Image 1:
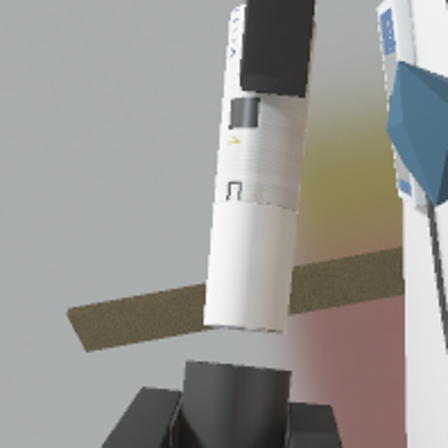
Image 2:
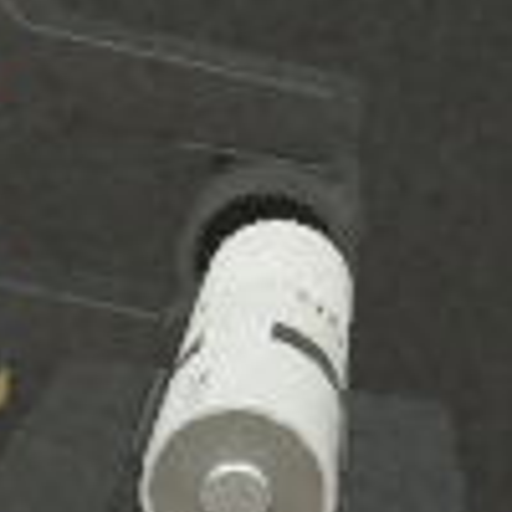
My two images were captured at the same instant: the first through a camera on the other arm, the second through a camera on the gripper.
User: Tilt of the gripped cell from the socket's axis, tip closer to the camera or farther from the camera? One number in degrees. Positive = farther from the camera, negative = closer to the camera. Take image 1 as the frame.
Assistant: 0

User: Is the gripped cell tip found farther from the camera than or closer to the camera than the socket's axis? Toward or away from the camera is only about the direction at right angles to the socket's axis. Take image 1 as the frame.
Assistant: Farther

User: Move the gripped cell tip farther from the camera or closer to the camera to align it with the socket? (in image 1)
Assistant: Closer
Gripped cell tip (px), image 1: (244, 329)
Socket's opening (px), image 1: (238, 365)
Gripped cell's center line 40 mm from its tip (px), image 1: (262, 142)
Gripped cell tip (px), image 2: (278, 291)
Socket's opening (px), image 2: (266, 268)
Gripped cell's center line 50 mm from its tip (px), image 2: (249, 435)
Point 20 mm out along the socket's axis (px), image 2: (255, 314)
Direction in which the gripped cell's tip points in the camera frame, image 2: [0.02, -0.40, 0.92]
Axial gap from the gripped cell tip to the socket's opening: 7.9 mm
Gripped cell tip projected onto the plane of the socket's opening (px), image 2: (282, 274)
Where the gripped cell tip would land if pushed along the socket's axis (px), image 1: (241, 366)
